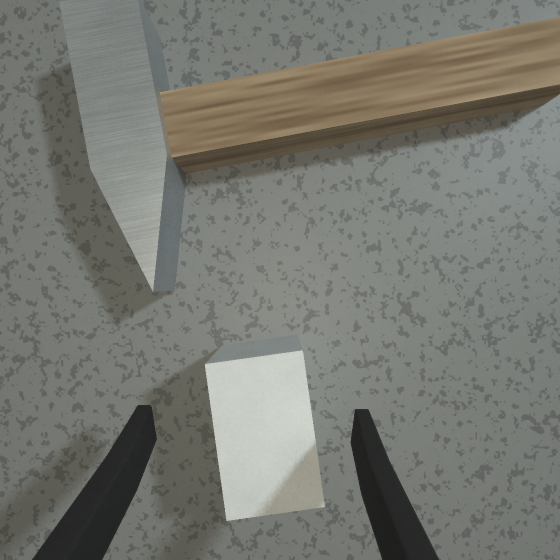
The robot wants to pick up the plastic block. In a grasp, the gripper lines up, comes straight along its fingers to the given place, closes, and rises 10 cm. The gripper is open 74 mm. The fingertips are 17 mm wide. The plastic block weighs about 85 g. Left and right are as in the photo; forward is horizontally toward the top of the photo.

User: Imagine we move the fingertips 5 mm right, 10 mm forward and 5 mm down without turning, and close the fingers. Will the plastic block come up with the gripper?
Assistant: Yes.

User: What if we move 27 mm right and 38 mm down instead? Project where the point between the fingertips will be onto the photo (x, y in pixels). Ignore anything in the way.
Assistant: (315, 394)

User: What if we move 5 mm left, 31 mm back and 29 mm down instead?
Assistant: (246, 469)

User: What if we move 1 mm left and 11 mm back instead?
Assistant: (250, 455)

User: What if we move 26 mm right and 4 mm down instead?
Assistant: (322, 420)
